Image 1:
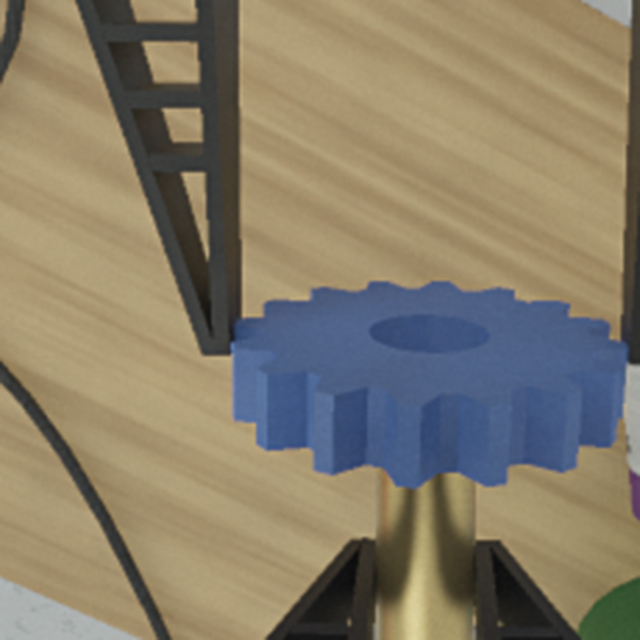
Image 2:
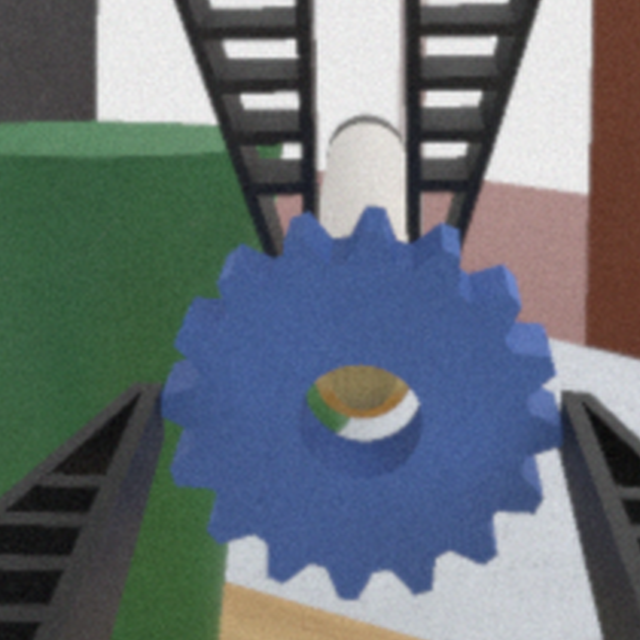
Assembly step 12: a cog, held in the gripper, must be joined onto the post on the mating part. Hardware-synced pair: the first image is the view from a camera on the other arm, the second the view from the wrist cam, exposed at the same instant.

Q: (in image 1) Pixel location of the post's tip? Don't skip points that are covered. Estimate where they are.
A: (426, 421)
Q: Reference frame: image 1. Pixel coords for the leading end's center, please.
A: (426, 401)
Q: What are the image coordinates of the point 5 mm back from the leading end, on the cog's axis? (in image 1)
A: (428, 359)
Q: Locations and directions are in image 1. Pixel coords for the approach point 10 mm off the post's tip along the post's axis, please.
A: (426, 338)
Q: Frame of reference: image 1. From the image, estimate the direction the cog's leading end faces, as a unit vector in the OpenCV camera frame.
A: [-0.03, 0.98, 0.22]
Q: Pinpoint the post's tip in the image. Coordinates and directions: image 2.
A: (363, 378)
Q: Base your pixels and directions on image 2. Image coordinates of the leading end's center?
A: (362, 386)
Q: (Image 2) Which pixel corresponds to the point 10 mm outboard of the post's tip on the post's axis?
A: (362, 415)
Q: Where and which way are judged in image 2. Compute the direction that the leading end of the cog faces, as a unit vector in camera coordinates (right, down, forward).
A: [0.04, -0.21, 0.98]
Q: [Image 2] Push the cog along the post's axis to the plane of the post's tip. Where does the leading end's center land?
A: (363, 377)
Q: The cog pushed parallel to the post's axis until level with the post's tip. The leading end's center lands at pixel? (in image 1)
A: (426, 421)
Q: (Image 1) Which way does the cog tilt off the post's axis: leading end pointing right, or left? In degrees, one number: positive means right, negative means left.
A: -2
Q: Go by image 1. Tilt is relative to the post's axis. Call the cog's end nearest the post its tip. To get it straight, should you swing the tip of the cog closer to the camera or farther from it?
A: farther
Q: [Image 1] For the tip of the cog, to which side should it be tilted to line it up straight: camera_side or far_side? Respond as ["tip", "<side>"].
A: ["tip", "far_side"]
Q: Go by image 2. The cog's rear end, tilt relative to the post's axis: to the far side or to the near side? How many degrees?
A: 5° to the far side
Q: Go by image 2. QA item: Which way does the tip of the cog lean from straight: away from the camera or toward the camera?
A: The tip leans 5° toward the camera.
